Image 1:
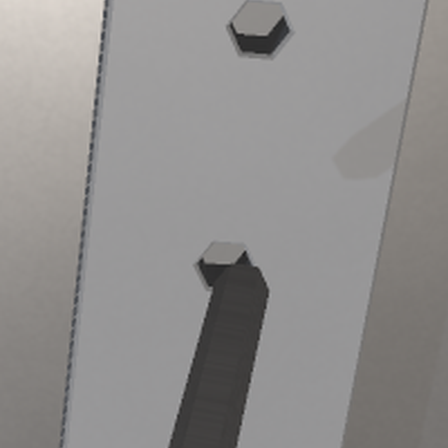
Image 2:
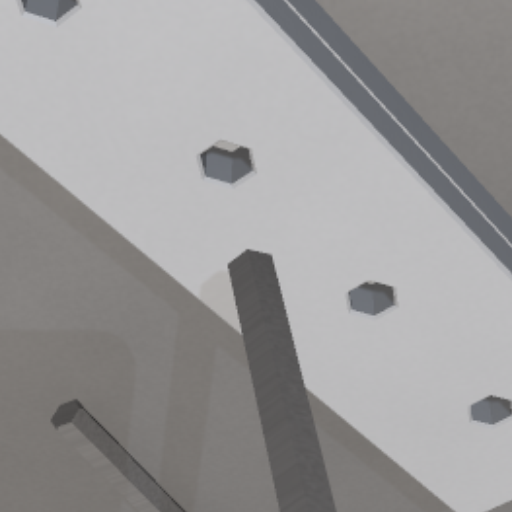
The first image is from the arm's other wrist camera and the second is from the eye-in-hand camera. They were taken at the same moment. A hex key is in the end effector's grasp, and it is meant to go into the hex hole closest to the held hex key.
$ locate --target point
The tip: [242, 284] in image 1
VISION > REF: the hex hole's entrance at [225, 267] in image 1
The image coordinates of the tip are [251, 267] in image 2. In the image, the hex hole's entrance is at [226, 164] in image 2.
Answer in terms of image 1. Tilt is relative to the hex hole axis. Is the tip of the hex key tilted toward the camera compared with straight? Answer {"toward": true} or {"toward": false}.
{"toward": false}
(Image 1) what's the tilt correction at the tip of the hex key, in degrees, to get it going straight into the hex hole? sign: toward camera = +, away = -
+3°
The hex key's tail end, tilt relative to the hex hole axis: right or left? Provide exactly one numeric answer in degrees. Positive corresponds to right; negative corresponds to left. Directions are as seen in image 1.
-11
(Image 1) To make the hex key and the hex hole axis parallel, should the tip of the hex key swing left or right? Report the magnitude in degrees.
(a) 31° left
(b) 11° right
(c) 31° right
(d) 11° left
d
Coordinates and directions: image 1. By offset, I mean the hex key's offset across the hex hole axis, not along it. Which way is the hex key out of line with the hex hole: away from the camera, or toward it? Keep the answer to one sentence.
It is out of line toward the camera.
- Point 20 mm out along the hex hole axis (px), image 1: [242, 383]
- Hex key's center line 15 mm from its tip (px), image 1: [220, 374]
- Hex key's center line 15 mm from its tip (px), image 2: [276, 375]
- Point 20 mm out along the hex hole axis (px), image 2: [223, 319]
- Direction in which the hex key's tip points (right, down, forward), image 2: [-0.17, -0.68, 0.72]
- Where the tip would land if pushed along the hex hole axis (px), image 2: [251, 191]
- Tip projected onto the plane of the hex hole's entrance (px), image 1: [233, 229]
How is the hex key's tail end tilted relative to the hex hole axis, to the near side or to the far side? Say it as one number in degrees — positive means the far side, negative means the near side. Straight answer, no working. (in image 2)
-7
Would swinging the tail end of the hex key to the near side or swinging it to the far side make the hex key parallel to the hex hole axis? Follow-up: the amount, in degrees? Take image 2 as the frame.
Far side, 7°
